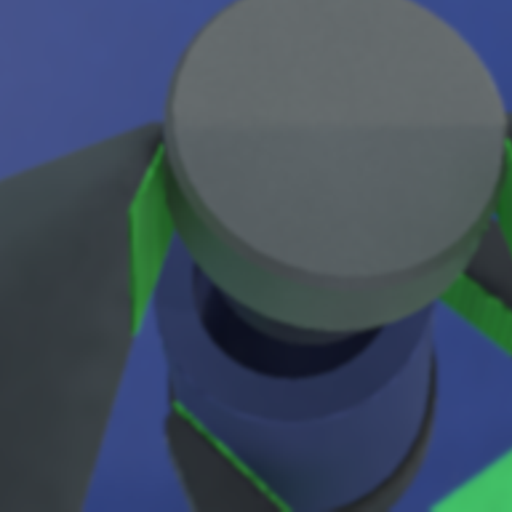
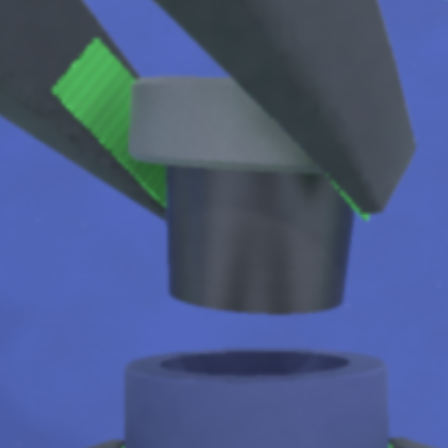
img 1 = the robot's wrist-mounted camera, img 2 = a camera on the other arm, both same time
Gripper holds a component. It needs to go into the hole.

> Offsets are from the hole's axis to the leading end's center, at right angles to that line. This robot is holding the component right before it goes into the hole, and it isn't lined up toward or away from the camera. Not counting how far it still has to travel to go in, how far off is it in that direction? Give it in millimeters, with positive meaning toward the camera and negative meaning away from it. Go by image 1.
+1.4 mm
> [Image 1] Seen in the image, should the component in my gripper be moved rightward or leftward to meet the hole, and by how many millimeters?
Leftward, 1.8 mm
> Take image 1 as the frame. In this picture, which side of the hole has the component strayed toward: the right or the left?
It has strayed toward the right.
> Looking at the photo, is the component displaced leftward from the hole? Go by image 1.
No
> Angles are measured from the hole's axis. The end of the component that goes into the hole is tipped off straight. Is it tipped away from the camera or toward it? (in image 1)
away
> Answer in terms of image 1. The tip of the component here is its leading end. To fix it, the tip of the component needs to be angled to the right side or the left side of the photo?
It needs to be angled to the right side.
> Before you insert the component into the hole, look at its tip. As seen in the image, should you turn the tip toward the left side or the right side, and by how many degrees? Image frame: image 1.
The right side, 9 degrees
